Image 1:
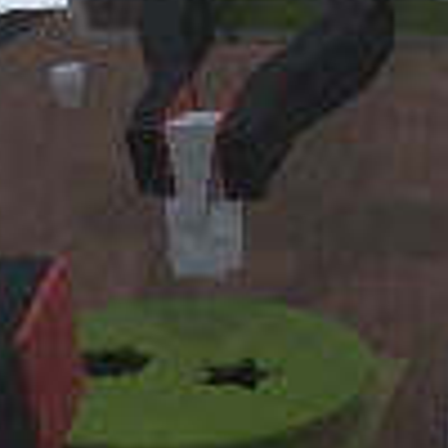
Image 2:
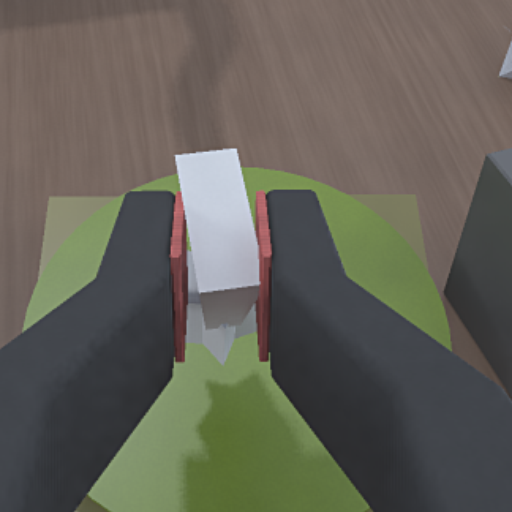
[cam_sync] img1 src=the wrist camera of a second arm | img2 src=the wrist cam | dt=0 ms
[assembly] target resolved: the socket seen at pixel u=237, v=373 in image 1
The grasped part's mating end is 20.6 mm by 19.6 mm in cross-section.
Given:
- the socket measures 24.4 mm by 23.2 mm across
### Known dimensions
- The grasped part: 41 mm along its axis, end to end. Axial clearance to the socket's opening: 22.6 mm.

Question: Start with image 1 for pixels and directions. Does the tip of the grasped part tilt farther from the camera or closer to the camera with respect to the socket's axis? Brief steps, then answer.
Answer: If it were straight, the grasped part would be seen about 73° from end-on
It's seen about 76° from end-on
Its back end leans 76 - 73 = 3° farther from the camera, so its tip points closer to the camera
So: closer

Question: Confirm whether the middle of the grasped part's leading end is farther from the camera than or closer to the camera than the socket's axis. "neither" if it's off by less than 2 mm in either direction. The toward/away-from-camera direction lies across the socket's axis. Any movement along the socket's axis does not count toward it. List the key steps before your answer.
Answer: Image 1: tip at [203, 269], socket at [237, 373]
Image 2: tip at [214, 322], socket at [159, 313]
Let g be the gap along the axis, d the offset away from image 1's camera, and s the offset to the right in image 1
s ≈ -8.3 mm
In image 1 it looks 28.2 mm out along the axis: 0.93 g + 0.38 d + 0.01 s = 28.2
In image 2 it looks -3.6 mm out along the axis: 0.51 g - 0.85 d - 0.16 s = -3.6
Solving: g = 22.5 mm, d = 19.3 mm
So: farther

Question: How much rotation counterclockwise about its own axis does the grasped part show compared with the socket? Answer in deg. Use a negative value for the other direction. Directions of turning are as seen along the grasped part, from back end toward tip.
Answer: 9

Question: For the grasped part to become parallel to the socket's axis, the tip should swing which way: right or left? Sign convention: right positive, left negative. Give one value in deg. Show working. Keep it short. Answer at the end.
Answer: Tip at [203, 269]
30 mm back along its center line: [199, 159]
If it were straight, that would be at [200, 160]
The difference has a component of 1.2 px left
At about 3.8 px/mm, that's 1.2 / 3.8 = 0.3 mm
Its back end leans asin(0.3 / 30) = 1° that way, so its tip points right
So: -1
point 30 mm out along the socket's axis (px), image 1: [235, 263]
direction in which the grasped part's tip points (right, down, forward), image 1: [0.00, 0.95, 0.32]
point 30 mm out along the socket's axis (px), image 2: [150, 245]
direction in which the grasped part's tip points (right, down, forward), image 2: [-0.02, 0.51, 0.86]
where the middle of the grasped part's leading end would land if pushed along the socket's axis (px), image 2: [215, 369]
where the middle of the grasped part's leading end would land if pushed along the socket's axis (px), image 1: [206, 348]

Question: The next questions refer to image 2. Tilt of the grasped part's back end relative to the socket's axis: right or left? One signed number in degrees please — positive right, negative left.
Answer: 1
